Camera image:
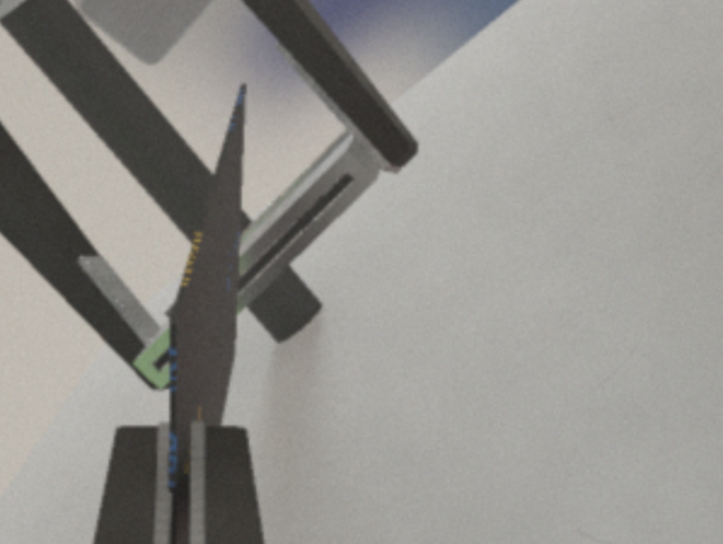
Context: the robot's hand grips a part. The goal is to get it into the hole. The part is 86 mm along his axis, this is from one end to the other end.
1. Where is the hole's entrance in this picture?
(248, 276)
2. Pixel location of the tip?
(238, 227)
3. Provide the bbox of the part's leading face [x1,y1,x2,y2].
[231, 90, 246, 346]
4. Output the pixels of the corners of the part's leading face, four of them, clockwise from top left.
(241, 90), (246, 90), (236, 346), (231, 346)
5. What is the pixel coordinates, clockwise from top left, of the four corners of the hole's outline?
(153, 362), (344, 174), (352, 181), (160, 369)
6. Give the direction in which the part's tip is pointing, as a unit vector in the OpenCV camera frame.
[0.13, -0.56, 0.82]
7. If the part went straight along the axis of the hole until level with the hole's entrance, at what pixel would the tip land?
(244, 219)
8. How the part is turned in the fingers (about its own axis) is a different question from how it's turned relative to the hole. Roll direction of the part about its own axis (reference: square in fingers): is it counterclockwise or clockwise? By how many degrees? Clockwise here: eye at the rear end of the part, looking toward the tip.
0°
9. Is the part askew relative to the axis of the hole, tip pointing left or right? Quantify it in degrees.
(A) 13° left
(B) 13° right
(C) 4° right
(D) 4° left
D
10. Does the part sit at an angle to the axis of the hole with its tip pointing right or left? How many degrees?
4° left
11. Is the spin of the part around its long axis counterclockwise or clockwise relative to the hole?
counterclockwise
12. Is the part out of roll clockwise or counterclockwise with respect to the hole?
counterclockwise
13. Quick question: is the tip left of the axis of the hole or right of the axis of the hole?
left
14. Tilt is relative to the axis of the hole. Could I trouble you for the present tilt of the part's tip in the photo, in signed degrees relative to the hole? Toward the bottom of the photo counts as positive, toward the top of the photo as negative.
-12°
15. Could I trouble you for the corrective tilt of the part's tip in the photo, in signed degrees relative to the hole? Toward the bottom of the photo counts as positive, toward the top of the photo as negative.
+12°
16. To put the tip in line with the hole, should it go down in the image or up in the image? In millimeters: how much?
11.3 mm down
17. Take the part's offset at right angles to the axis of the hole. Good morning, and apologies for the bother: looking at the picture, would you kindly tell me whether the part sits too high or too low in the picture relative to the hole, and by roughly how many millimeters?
Too high, by 11.3 mm
